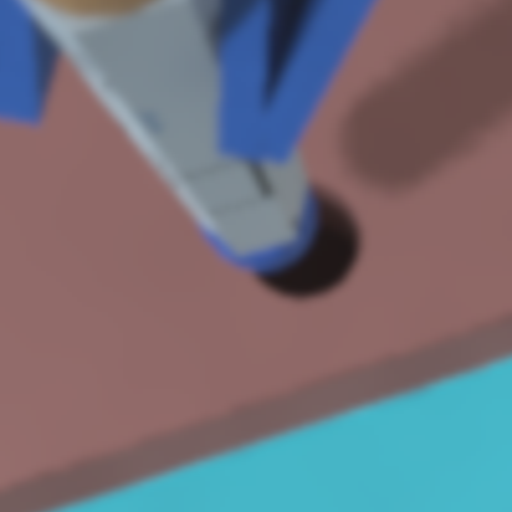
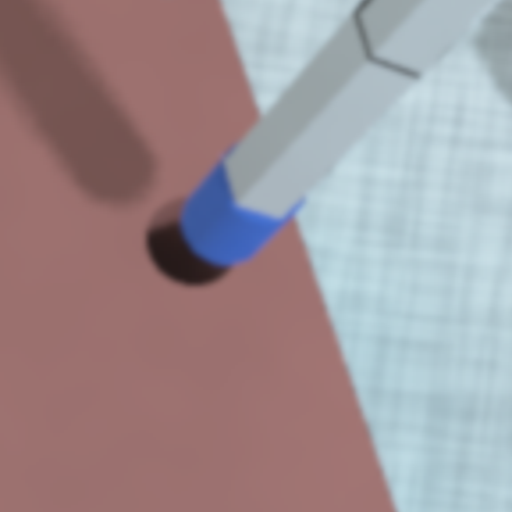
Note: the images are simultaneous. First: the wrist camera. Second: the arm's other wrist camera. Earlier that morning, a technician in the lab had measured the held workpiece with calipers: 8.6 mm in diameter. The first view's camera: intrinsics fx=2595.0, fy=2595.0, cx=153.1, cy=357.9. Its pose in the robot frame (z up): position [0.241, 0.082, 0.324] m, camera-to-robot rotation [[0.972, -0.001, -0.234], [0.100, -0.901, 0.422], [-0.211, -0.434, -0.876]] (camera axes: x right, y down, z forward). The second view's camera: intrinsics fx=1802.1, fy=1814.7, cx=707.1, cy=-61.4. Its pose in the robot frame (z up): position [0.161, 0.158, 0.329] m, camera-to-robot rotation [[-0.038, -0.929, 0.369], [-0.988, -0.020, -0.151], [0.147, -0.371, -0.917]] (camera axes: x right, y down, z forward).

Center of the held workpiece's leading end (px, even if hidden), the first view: [260, 216]
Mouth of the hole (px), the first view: [301, 239]
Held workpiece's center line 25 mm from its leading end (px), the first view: [242, 182]
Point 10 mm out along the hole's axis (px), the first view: [296, 224]
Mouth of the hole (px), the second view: [193, 240]
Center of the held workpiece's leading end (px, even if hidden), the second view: [222, 225]
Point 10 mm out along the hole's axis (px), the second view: [221, 206]
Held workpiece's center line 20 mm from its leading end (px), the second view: [294, 147]
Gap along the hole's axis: 11.8 mm
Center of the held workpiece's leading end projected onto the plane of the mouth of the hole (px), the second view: [188, 265]
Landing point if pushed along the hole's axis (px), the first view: [268, 234]

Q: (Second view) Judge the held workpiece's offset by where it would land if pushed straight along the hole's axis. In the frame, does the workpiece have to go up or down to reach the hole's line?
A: It has to go up in the frame.

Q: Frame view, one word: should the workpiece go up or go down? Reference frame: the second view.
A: up

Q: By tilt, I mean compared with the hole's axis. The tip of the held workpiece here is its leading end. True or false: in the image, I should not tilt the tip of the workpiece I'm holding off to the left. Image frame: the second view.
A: True

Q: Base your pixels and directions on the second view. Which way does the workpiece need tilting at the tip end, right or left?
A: Right
